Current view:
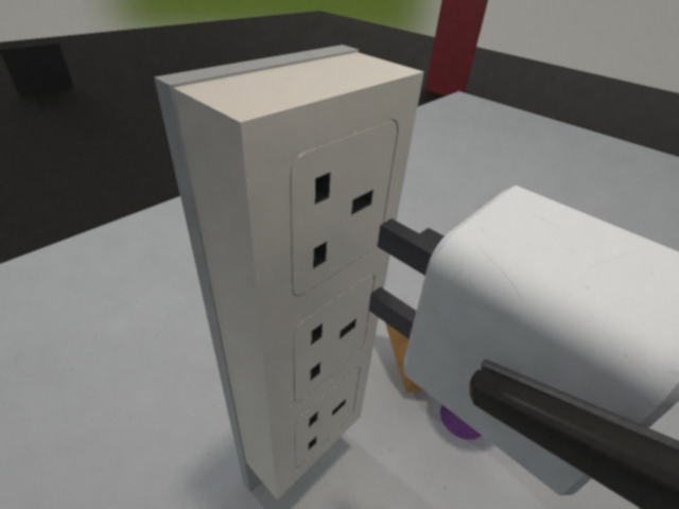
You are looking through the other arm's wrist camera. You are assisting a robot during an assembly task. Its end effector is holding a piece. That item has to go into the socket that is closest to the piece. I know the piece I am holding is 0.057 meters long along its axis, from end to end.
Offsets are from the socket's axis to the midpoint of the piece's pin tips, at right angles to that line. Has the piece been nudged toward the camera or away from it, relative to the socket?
Away from it
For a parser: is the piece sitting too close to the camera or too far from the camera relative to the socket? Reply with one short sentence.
It is too far from the camera.
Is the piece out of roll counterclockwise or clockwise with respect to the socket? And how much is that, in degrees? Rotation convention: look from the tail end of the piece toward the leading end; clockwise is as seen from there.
1 deg counterclockwise
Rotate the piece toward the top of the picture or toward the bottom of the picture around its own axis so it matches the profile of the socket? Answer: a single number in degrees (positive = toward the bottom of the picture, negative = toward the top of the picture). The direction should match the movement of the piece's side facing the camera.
-1
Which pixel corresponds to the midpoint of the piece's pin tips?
(400, 250)
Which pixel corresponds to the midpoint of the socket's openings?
(345, 211)
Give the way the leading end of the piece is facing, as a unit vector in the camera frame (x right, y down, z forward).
[-0.72, -0.47, 0.51]
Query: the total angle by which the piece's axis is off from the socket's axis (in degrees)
0
